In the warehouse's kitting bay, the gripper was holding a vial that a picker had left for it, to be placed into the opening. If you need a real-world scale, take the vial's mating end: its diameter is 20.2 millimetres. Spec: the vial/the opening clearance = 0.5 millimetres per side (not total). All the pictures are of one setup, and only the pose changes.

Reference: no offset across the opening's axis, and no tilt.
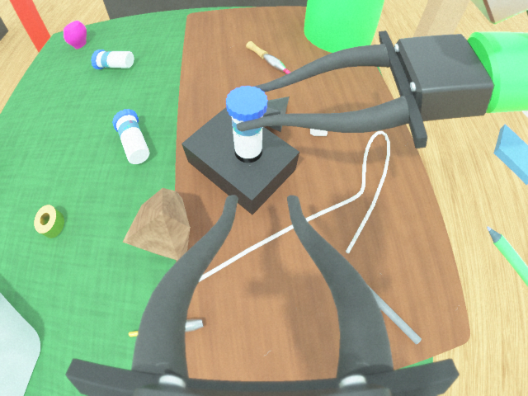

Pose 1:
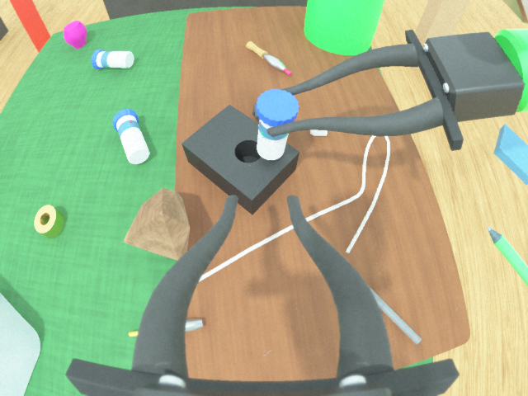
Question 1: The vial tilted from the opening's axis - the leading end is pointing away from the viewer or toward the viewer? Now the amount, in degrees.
4° away
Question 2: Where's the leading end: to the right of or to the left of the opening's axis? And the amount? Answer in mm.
16.5 mm right
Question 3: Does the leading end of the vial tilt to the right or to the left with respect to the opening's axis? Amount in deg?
2° left
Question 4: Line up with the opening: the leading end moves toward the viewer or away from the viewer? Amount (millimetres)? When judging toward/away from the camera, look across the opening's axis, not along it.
2.0 mm away

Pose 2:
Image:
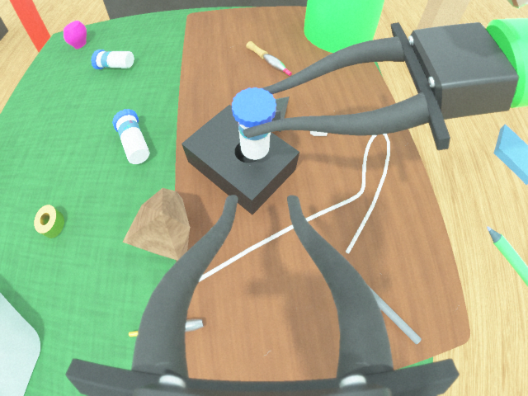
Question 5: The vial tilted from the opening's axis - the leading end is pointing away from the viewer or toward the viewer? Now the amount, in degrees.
6° away
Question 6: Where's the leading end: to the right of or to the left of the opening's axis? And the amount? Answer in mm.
4.9 mm right
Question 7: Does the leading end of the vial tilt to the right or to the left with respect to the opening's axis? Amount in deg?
1° right
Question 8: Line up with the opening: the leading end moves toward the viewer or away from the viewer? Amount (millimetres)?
4.9 mm away

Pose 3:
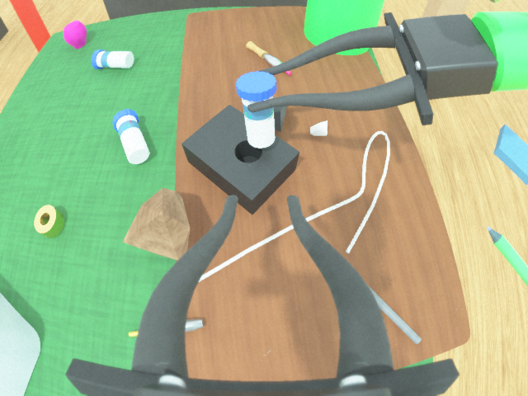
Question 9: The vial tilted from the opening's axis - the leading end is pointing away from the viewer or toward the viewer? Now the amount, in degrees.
8° toward
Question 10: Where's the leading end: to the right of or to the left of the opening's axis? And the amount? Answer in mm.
9.8 mm right
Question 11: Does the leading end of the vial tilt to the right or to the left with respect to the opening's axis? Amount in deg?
5° right
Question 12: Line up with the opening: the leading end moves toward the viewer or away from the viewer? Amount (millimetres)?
4.9 mm toward

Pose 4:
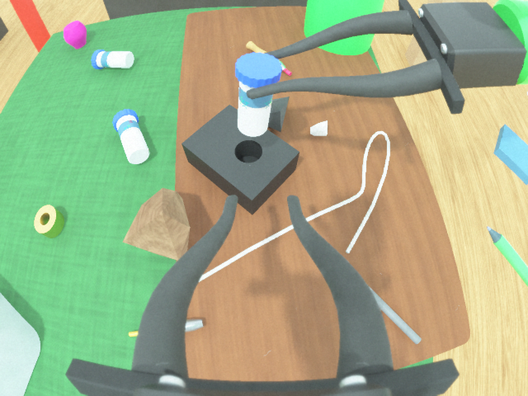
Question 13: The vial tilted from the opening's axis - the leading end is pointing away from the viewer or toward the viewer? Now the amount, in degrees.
2° toward
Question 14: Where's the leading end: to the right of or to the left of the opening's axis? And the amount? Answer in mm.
3.4 mm right
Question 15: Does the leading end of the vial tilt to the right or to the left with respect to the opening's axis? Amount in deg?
4° left
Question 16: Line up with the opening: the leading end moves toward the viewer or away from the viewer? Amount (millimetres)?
0.3 mm away

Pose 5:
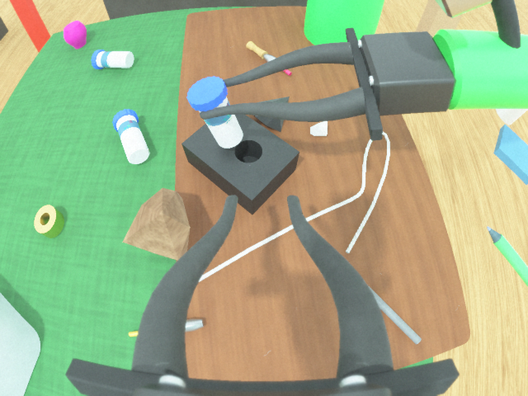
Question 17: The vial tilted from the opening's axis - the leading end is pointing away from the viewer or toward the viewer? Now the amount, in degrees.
2° toward
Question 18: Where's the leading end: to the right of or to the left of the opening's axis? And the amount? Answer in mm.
12.9 mm left
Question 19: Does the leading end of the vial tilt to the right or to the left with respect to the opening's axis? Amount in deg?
14° right
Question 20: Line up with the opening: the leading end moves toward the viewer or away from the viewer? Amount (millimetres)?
8.2 mm toward

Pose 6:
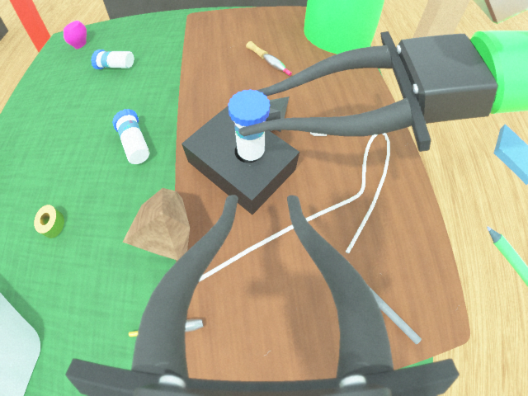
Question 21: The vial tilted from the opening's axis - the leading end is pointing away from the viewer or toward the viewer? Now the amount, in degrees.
2° away
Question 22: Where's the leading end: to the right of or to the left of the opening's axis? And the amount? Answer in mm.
2.0 mm right
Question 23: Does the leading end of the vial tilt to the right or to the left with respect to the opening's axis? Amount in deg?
1° right
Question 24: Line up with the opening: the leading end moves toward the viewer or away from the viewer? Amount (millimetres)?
0.6 mm away

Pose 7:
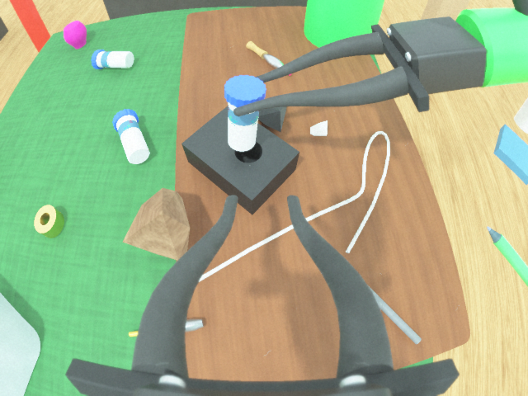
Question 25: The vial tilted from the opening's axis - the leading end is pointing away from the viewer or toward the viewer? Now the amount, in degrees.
4° toward
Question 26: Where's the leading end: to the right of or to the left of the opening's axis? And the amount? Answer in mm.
4.8 mm left
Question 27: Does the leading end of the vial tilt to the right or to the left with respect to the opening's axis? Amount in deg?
5° left
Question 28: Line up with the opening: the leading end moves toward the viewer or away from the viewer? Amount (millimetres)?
2.2 mm toward
